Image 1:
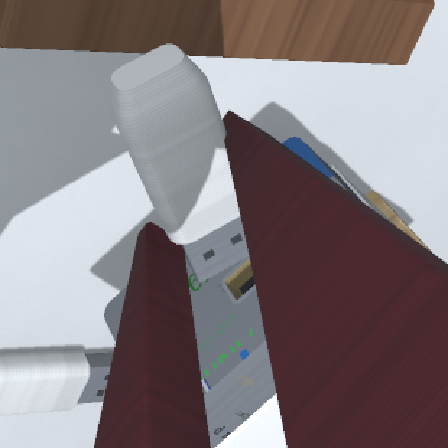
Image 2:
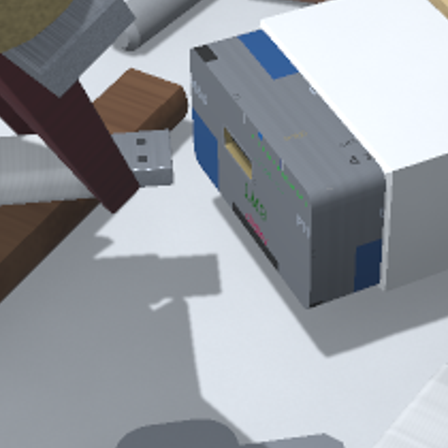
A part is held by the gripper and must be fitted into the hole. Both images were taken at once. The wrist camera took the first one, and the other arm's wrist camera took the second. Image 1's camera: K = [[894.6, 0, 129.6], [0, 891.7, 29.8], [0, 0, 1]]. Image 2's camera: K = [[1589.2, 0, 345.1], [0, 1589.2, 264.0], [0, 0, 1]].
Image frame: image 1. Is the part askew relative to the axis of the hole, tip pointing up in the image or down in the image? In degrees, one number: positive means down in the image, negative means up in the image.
20

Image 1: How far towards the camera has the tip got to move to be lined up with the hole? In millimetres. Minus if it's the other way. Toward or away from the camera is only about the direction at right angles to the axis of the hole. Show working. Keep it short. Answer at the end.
Image 1: tip at (224, 258), hole at (254, 268)
Image 2: tip at (171, 156), hole at (237, 153)
Let g be the gap along the axis, d the offset away from image 1's camera, and s the offset downward in image 1
s ≈ 1.5 mm
In image 1 it looks 5.2 mm out along the axis: 0.6 g + 0.8 d - 0.01 s = 5.2
In image 2 it looks 12.4 mm out along the axis: 0.95 g + 0.13 d - 0.3 s = 12.4
Solving: g = 14.1 mm, d = -4.0 mm
Answer: -4.0

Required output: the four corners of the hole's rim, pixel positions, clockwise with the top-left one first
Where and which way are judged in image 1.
(224, 281), (272, 237), (286, 256), (236, 301)

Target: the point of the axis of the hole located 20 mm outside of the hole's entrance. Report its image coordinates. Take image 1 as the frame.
(196, 227)

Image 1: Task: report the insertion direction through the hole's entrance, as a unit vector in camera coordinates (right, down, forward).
[0.59, 0.53, 0.62]

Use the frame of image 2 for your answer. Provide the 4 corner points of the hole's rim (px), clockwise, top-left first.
(224, 125), (251, 161), (251, 180), (224, 145)

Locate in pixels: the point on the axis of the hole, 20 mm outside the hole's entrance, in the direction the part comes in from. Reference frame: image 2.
(145, 181)

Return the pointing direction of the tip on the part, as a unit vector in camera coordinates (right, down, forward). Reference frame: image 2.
[0.99, -0.09, 0.10]

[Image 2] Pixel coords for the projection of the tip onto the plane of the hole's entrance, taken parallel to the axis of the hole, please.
(237, 136)

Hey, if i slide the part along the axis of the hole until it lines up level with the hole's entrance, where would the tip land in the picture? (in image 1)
(265, 286)
